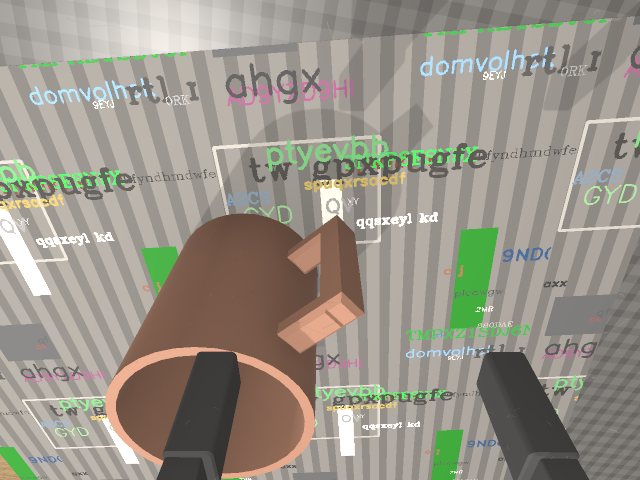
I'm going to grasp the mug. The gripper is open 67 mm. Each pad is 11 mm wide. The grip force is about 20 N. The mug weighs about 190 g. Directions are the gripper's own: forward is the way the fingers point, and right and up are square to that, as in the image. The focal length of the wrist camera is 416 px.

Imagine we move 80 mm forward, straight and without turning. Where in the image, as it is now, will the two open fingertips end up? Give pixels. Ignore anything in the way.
(270, 227) and (421, 227)

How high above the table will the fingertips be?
15 mm

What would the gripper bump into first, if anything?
The mug

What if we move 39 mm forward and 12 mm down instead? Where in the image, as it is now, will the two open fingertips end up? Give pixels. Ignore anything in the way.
(260, 309) and (439, 309)

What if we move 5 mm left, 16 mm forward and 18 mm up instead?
(225, 281) and (457, 281)

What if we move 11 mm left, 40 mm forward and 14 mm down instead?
(231, 311) and (407, 311)

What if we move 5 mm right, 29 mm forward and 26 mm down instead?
(273, 354) and (453, 354)
